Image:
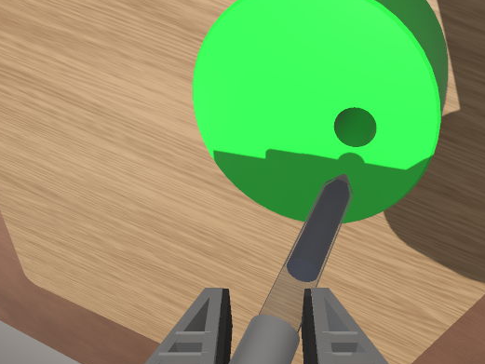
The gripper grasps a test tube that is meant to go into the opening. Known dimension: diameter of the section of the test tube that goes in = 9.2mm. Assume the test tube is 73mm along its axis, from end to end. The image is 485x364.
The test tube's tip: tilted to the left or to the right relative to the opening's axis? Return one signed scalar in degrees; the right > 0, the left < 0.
0.7

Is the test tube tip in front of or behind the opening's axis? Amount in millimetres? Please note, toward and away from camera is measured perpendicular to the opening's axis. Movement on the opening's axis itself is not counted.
behind, 10 mm

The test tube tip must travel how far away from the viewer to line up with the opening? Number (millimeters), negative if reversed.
-10
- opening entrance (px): (354, 127)
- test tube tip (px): (343, 177)
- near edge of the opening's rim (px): (363, 108)
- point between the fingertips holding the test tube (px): (266, 307)
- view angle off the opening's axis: 29.0°
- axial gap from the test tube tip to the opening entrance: 11 mm
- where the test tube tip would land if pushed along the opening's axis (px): (351, 158)
